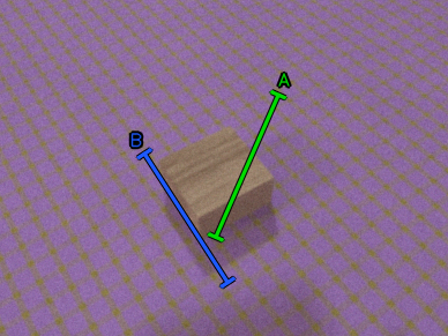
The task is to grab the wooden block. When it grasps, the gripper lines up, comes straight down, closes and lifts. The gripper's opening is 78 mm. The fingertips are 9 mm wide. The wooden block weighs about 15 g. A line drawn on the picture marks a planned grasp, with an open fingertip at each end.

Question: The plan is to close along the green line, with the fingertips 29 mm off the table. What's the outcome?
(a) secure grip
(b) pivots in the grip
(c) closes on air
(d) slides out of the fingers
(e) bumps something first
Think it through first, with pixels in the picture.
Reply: Open fingertips: (215, 237) and (278, 94)
Way in: clear.
Between the pads: nothing. They close 10 mm short of it.
Answer: c
